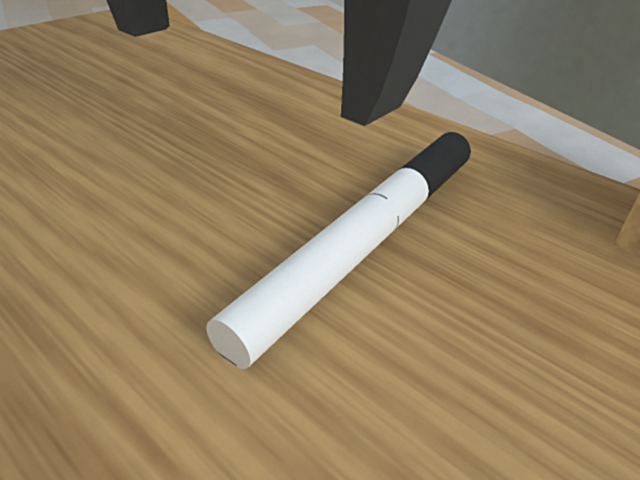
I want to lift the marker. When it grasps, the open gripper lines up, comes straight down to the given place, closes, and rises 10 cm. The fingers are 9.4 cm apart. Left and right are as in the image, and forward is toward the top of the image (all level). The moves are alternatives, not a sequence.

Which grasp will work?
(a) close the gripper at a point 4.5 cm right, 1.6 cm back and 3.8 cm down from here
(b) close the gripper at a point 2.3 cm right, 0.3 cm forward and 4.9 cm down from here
(b)
